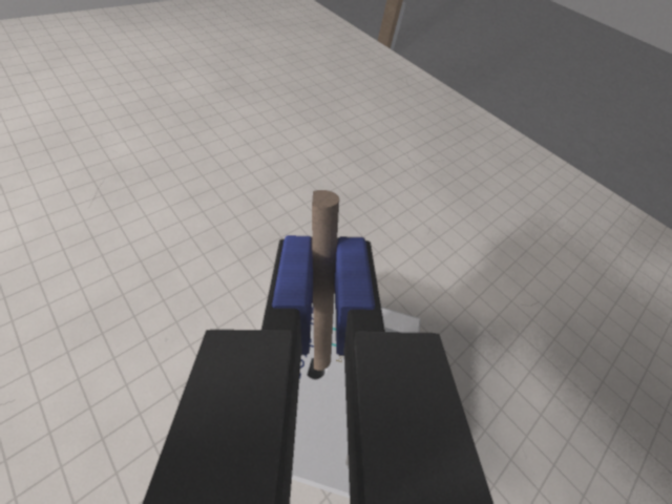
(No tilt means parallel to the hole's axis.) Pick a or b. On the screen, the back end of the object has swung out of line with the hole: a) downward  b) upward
b
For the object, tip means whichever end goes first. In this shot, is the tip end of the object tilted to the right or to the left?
It's tilted to the right.
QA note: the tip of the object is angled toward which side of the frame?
Right
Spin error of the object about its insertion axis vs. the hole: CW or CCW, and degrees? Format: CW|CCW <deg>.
CCW 14
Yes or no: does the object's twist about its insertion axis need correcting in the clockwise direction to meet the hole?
Yes
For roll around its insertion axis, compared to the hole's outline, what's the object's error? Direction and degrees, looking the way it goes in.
Counterclockwise 14°
